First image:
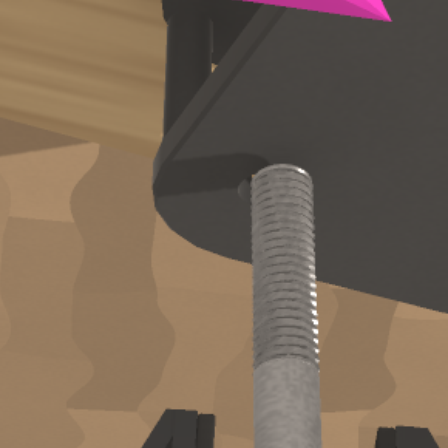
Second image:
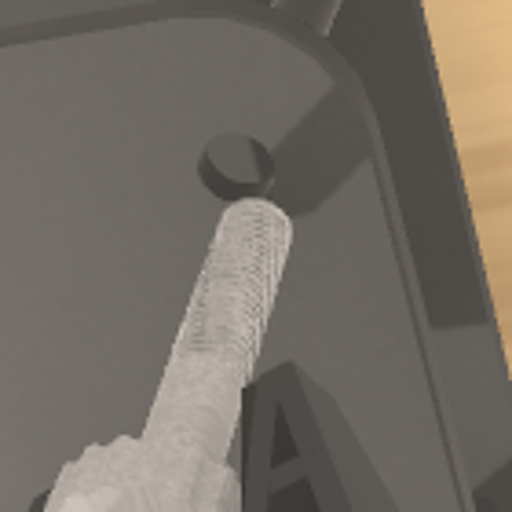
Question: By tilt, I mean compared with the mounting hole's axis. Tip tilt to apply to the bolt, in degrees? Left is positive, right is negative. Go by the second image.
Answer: -2.3°

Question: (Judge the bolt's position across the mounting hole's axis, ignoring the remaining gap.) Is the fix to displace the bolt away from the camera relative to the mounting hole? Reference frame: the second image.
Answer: No

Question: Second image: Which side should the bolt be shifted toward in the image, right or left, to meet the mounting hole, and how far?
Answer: Left, 3.3 mm

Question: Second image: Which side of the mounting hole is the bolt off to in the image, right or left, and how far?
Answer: Right, 3.3 mm

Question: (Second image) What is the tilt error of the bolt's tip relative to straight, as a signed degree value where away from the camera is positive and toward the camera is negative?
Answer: -2.1°

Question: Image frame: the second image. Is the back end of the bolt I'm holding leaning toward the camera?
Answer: No.
